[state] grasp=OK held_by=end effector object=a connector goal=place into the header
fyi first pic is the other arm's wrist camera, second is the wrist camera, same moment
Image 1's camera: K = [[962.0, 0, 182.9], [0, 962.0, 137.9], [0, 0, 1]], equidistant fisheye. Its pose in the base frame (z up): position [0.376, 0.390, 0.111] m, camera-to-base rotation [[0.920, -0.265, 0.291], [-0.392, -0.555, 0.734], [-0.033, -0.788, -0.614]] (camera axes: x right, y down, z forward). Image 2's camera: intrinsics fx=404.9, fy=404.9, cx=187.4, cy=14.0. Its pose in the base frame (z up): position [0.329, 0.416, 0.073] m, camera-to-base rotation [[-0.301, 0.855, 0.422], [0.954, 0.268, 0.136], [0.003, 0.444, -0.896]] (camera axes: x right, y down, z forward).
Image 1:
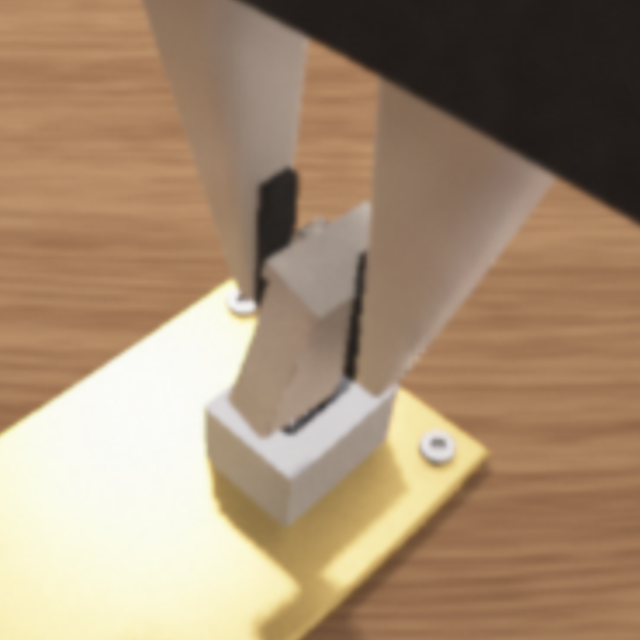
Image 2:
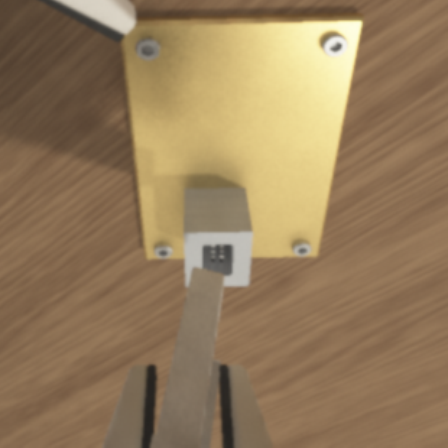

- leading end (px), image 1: (280, 395)
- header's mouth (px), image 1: (302, 395)
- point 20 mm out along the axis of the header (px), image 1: (312, 285)
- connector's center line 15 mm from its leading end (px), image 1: (312, 326)
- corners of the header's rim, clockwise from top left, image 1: (249, 405), (313, 354), (354, 385), (290, 439)
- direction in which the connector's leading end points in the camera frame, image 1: [-0.13, 0.67, 0.73]
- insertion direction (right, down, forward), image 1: [0.03, 0.79, 0.61]
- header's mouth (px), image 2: (217, 260)
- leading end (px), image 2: (206, 285)
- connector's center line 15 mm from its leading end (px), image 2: (190, 377)
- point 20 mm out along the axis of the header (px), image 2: (225, 367)
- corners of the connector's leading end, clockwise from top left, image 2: (192, 265), (225, 273), (220, 305), (189, 296)
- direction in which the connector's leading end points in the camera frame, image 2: [0.23, -0.44, 0.87]
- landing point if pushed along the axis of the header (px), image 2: (204, 239)
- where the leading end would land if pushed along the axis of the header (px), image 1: (276, 444)
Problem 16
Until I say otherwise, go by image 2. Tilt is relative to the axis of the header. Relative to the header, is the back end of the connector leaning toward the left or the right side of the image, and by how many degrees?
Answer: Toward the left side, 13 degrees
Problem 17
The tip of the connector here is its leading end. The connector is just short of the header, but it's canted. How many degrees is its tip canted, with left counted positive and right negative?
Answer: -13°
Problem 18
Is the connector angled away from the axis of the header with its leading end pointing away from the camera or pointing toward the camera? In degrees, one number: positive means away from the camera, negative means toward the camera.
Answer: 0
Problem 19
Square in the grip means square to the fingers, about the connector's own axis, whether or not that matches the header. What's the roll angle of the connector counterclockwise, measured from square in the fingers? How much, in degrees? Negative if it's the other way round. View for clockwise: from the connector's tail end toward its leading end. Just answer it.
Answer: -3
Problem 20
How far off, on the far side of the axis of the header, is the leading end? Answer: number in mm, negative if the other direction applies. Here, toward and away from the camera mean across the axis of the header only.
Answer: -7.6
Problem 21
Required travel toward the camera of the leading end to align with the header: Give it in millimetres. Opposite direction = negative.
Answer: -7.6
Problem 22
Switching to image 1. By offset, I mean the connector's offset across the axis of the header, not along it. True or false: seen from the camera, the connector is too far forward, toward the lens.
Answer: True
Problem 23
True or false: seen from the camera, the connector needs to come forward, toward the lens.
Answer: False
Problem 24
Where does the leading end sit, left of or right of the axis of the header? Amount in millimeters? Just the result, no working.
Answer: 2.6 mm left
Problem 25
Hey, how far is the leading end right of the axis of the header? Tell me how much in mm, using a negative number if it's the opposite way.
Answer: -2.6
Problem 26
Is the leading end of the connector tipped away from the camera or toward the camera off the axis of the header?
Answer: away
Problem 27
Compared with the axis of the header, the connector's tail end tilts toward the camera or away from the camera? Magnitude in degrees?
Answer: 8° toward
